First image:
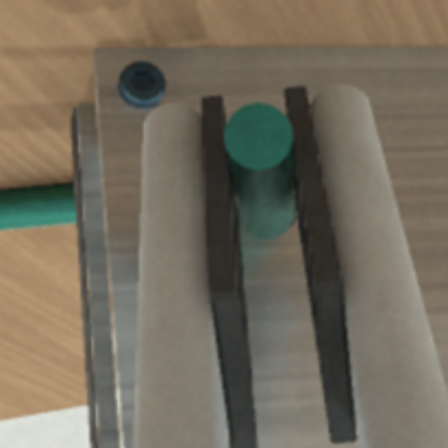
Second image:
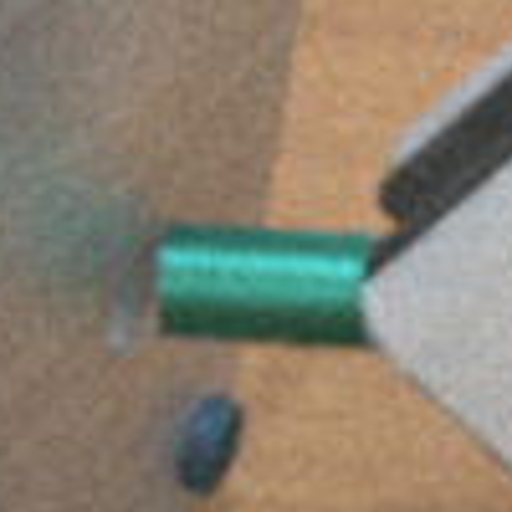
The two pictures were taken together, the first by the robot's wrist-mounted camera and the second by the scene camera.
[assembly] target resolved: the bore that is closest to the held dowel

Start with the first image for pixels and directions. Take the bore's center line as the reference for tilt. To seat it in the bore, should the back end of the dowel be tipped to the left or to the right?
right

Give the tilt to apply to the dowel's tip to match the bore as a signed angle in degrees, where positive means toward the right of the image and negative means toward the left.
-15.2°

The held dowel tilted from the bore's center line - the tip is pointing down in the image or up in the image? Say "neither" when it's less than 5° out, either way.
up

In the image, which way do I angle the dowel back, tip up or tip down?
Tip down

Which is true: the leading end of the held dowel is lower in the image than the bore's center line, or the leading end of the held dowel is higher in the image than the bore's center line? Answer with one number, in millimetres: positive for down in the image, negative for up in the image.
1

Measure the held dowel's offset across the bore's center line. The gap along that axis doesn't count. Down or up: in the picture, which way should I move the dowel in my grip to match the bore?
up

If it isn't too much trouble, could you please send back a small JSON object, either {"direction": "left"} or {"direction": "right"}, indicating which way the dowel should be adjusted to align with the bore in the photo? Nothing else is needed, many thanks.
{"direction": "right"}

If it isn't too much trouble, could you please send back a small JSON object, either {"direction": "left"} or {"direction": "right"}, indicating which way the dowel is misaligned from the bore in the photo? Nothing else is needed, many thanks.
{"direction": "left"}
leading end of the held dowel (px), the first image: (267,212)
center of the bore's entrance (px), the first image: (272,206)
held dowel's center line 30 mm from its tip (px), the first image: (260,153)
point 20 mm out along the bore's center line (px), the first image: (317,141)
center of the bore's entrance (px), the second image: (135,299)
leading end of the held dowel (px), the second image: (165,279)
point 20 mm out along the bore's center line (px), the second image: (483,415)
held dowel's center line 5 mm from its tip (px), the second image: (258,285)
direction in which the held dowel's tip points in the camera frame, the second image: [-0.97, -0.06, 0.23]
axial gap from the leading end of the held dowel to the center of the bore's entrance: 1 mm
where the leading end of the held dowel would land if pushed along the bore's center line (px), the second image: (146,273)
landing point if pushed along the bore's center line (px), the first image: (264,215)

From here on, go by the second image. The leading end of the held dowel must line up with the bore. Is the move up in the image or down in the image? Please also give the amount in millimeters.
down, 2 mm
